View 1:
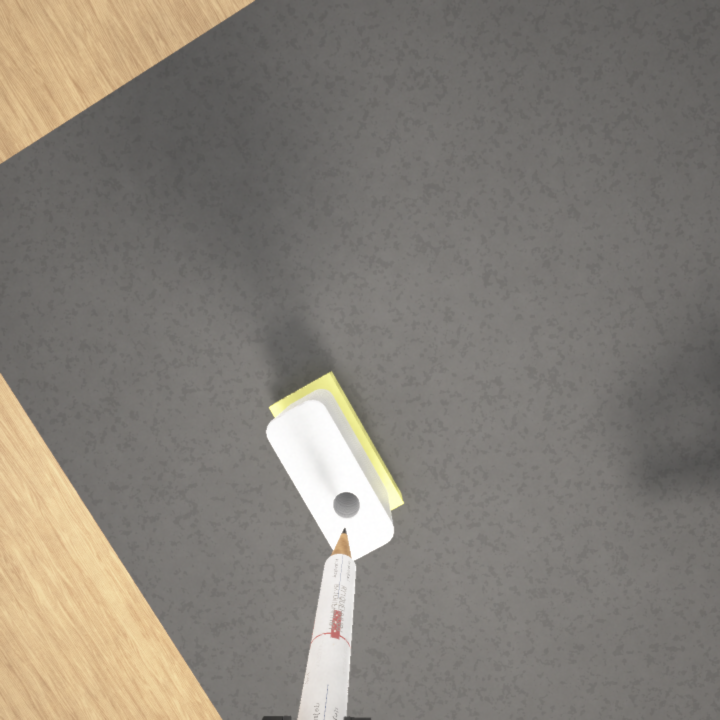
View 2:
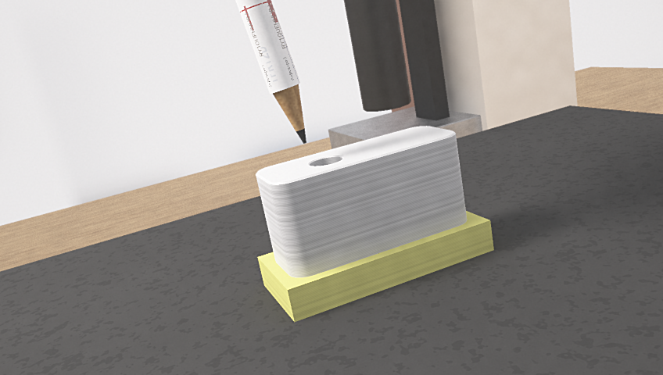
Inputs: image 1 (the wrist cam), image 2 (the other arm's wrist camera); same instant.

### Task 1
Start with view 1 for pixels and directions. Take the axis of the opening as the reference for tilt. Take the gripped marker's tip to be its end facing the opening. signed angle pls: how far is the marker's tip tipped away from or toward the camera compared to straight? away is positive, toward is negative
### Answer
-9°

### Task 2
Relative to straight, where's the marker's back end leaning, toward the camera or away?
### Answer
It's leaning away from the camera.

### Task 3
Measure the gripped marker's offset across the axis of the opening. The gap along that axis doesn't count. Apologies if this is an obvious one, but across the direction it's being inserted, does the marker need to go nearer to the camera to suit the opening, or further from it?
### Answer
nearer

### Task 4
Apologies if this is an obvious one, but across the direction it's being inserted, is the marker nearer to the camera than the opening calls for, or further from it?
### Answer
further

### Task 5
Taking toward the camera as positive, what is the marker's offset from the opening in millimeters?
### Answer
-7.2 mm
